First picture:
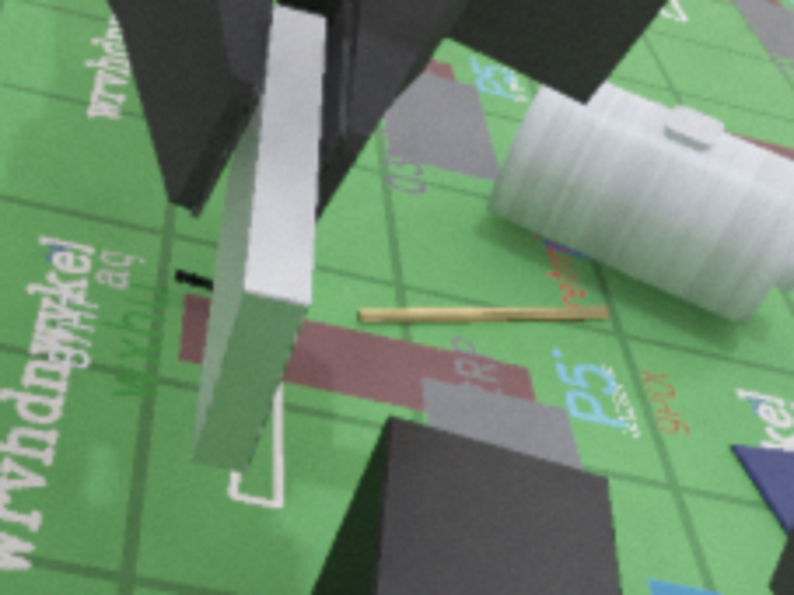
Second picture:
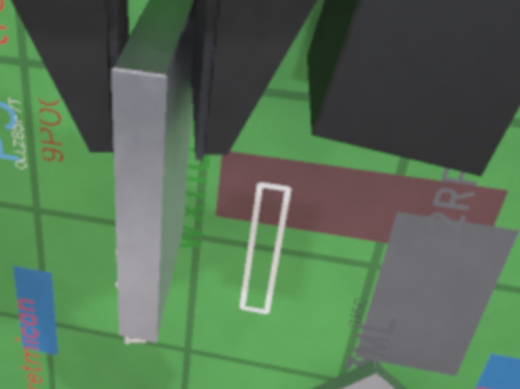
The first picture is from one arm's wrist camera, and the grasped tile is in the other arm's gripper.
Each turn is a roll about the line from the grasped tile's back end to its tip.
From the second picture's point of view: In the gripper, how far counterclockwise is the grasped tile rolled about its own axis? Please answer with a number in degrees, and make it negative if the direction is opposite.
-11
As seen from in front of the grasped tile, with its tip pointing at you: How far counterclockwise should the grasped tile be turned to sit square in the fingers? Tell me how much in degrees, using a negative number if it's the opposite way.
-11
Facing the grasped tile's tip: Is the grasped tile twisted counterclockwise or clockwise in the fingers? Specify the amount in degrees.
Counterclockwise, 11°
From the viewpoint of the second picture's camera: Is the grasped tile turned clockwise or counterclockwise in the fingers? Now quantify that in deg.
Clockwise, 11°
